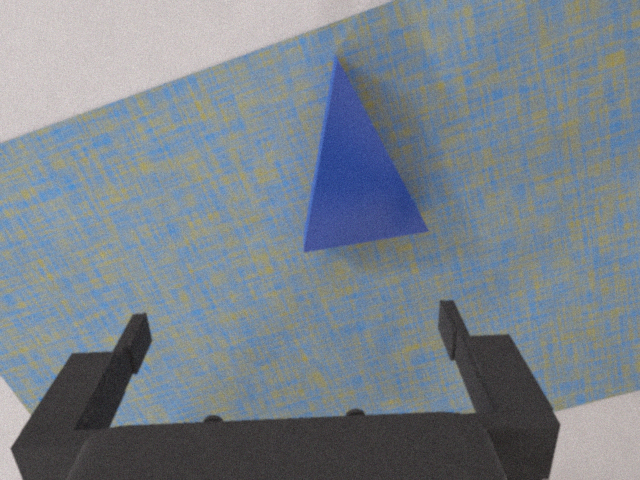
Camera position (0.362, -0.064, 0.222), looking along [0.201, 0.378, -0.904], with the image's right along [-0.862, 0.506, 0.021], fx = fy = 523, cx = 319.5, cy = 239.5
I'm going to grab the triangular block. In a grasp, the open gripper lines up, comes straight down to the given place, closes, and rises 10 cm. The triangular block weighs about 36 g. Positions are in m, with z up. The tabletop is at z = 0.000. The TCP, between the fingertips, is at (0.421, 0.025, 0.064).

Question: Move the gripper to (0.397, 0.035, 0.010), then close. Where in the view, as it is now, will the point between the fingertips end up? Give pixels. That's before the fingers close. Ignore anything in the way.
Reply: (353, 246)

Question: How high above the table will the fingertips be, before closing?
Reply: 0.010 m

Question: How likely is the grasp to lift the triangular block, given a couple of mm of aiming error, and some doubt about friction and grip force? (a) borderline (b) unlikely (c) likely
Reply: a

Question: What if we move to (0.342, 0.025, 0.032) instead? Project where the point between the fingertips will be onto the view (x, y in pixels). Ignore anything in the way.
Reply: (470, 184)

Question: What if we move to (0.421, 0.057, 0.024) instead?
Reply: (334, 321)
